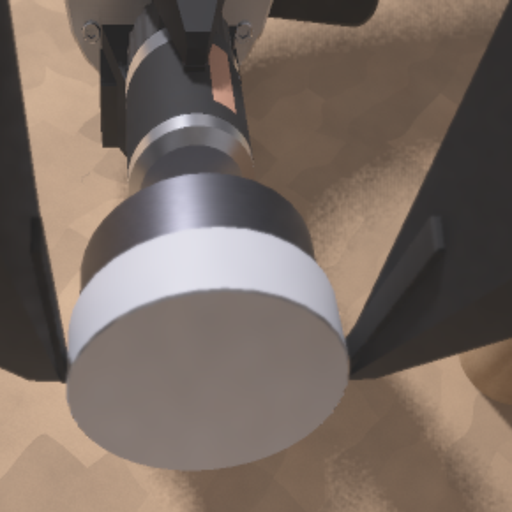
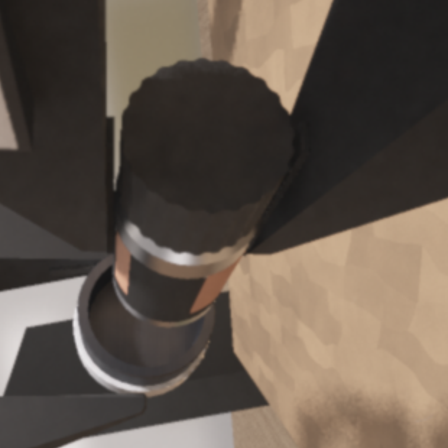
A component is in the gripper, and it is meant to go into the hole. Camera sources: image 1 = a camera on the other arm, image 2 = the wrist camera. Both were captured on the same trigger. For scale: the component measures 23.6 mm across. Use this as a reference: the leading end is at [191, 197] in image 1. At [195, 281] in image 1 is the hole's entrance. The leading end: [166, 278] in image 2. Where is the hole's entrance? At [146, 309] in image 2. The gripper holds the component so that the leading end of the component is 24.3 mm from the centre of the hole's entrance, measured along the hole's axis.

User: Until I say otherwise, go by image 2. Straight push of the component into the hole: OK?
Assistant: Yes. It's lined up and straight, so slide it straight in.
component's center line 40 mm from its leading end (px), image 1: [180, 72]
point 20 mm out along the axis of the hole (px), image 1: [188, 201]
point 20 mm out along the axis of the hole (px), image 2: [153, 281]
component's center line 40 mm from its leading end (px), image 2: [197, 169]
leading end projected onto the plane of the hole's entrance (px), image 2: [154, 313]
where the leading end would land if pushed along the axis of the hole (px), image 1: [200, 292]
